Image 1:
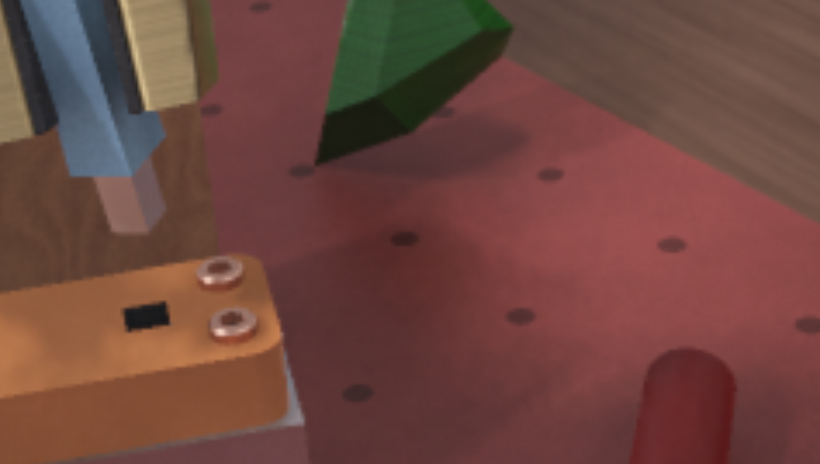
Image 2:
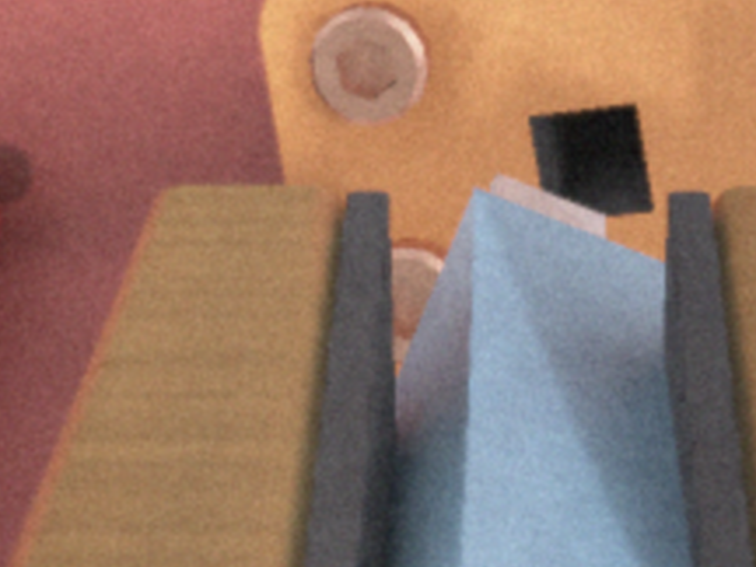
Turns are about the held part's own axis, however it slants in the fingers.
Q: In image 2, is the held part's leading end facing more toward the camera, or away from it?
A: away

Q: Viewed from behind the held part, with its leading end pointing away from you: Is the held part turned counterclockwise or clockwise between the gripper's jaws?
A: clockwise

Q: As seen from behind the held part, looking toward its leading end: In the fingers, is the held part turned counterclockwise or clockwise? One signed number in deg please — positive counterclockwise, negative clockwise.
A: -22
